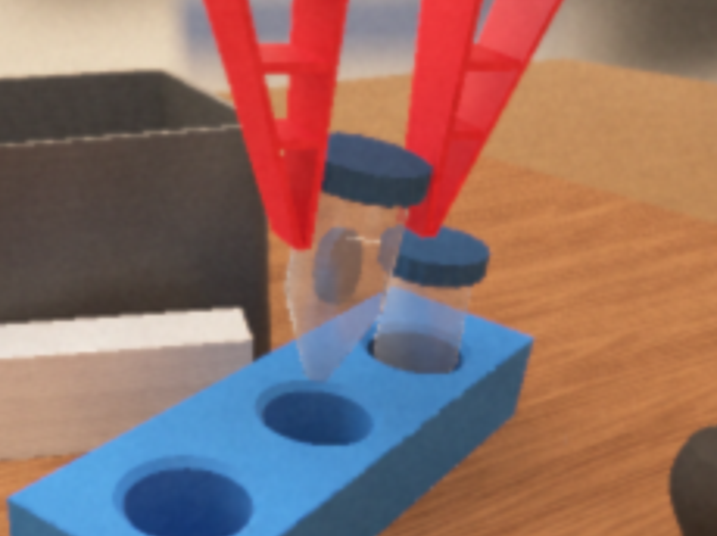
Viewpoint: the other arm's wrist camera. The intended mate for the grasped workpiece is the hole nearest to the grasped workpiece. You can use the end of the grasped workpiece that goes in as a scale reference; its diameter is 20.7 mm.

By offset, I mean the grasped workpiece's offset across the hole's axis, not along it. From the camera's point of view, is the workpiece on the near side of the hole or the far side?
The far side.
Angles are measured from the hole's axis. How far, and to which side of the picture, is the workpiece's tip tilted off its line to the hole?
5° to the left
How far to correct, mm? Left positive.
-1.5 mm
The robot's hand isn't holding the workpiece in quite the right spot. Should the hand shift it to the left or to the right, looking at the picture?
It should shift it to the right.
